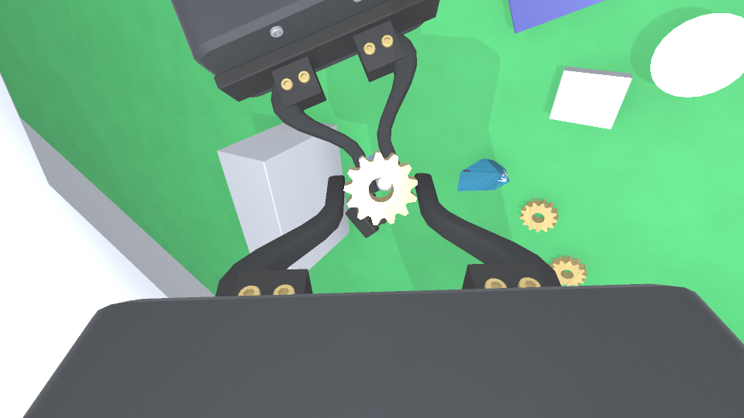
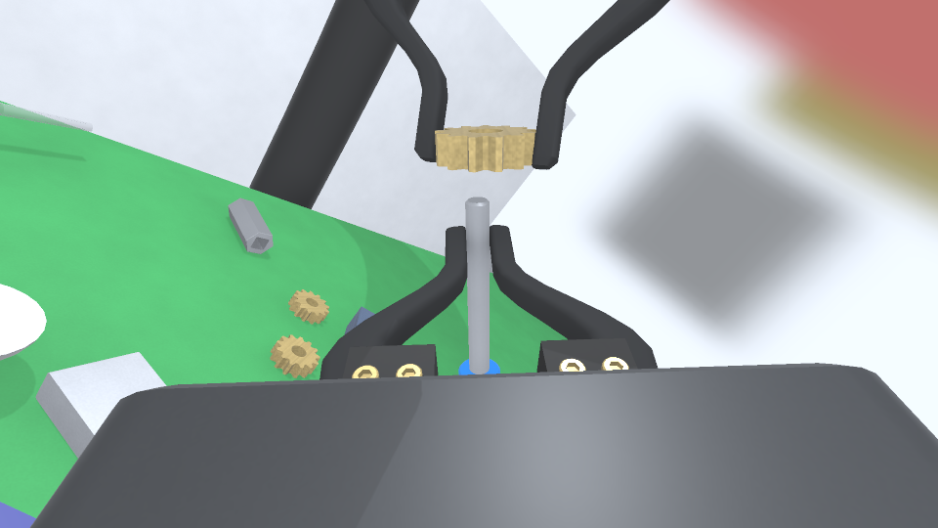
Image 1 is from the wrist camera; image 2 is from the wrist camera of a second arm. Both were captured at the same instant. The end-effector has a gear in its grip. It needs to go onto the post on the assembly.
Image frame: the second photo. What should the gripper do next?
Swing the gear's tail end 3° toward the viewer, pivoting on its leading end. Move the gear 2 mm to the left and 1 mm away from the viewer. Then slide it straight on.
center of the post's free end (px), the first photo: [385, 183]
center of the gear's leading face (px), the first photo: [379, 185]
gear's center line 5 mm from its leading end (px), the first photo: [380, 188]
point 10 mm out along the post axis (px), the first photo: [386, 186]
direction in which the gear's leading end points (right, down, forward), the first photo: [-0.03, -0.25, 0.97]
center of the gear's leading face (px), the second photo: [485, 162]
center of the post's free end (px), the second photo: [477, 199]
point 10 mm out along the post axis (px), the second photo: [476, 164]
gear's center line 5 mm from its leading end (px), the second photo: [485, 142]
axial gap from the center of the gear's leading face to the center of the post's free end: 11 mm
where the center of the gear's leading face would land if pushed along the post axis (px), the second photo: [485, 201]
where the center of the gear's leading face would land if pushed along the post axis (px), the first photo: [378, 182]
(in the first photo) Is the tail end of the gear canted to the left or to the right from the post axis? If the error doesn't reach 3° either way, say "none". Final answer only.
none
